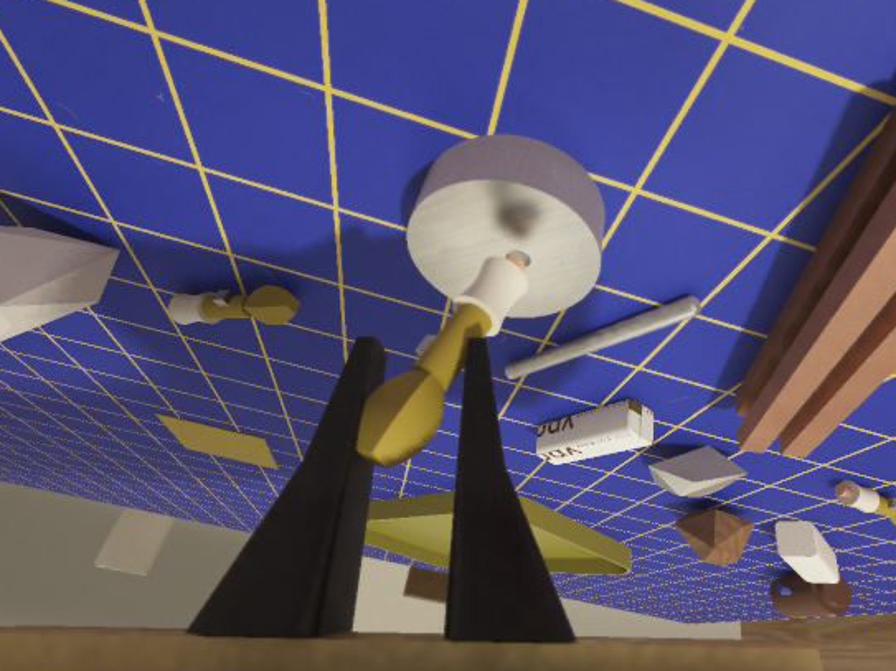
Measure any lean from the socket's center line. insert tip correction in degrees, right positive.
-19

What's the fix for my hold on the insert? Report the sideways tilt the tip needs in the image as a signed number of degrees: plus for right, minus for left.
-19°

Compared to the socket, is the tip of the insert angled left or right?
Right.

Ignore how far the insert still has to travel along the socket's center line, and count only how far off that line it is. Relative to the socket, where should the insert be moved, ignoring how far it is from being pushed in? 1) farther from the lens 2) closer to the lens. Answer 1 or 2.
1

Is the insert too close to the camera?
Yes.
